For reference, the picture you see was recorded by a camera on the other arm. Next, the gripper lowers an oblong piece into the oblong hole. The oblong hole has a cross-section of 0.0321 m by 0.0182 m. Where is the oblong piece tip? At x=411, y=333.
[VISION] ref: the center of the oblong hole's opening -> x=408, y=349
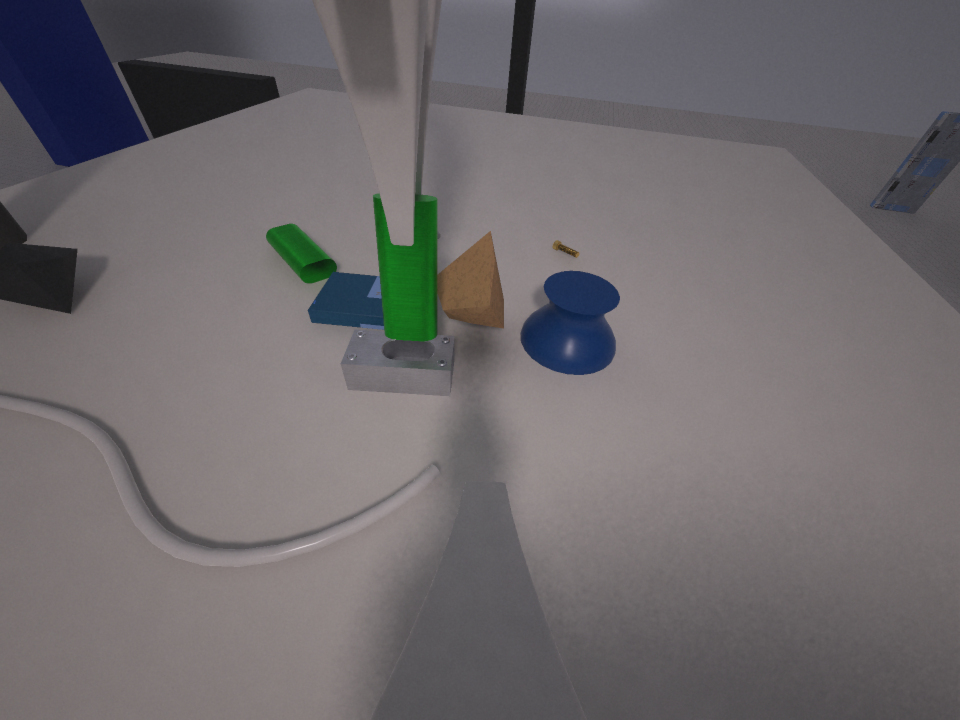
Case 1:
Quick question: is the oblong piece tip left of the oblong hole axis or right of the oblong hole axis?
Right
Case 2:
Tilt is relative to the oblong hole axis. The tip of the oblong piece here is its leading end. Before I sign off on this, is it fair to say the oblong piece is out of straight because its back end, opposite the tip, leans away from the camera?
Yes
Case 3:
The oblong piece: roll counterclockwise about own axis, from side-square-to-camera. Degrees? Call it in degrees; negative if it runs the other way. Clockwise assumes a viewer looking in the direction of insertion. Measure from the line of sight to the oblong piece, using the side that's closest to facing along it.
-10.9
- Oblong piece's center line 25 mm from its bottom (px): x=409, y=294
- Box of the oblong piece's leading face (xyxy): [384, 325, 437, 341]
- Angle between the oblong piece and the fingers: 11.9 degrees
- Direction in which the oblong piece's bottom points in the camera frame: [-0.06, 0.84, 0.54]
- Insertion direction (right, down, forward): [-0.06, 0.71, 0.70]
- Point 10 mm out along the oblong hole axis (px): x=407, y=337
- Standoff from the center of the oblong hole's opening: 12.9 mm
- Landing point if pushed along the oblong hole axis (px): x=412, y=348
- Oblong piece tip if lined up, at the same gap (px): x=406, y=333
